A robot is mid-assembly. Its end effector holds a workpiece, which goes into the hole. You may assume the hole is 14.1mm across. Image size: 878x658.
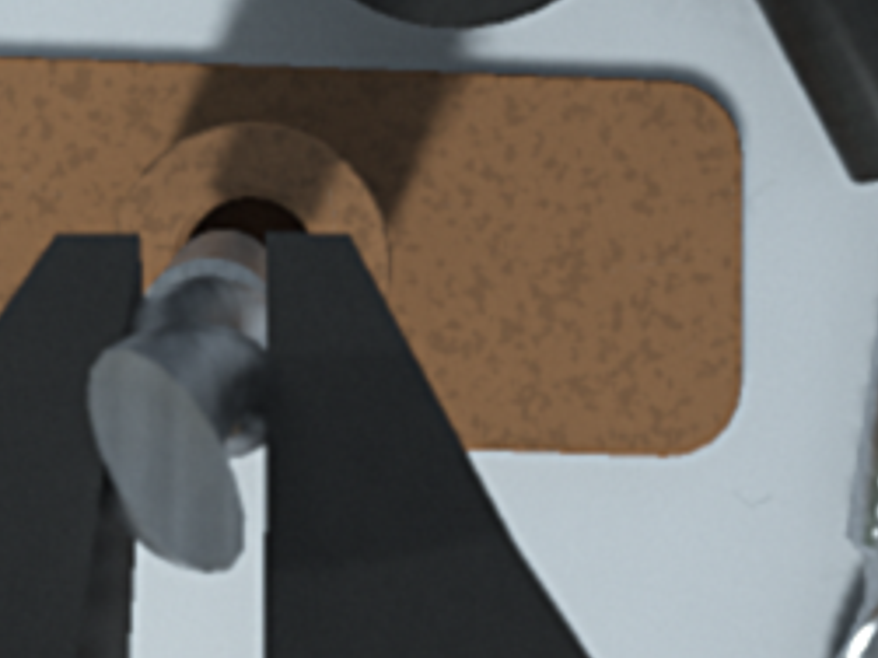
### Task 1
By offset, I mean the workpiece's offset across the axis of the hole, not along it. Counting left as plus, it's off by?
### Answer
2.4 mm

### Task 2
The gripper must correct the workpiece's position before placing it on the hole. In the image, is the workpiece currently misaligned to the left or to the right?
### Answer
To the left

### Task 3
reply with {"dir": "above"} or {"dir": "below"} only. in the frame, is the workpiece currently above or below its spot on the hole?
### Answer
{"dir": "below"}

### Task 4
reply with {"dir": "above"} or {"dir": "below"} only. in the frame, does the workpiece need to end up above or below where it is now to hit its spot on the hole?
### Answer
{"dir": "above"}

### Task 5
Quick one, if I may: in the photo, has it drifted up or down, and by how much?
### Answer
Down, 1.6 mm
